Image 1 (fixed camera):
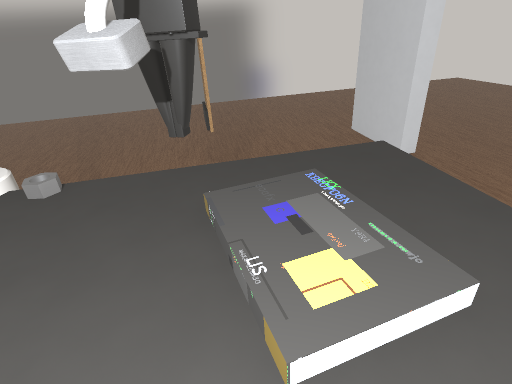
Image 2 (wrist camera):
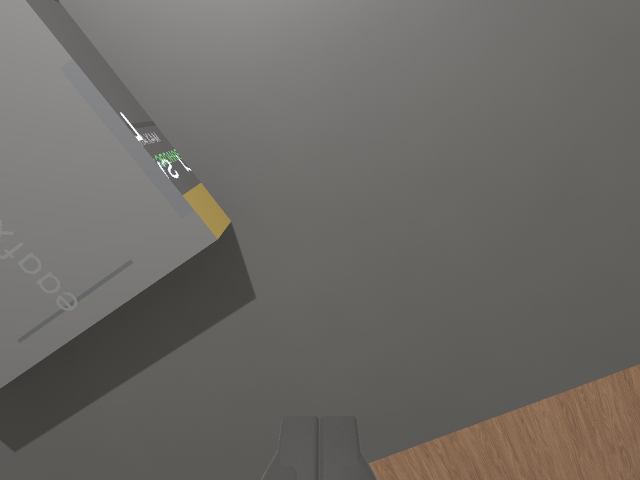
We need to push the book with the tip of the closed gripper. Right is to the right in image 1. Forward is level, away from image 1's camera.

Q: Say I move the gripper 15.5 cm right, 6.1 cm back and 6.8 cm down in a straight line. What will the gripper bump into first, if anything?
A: The book
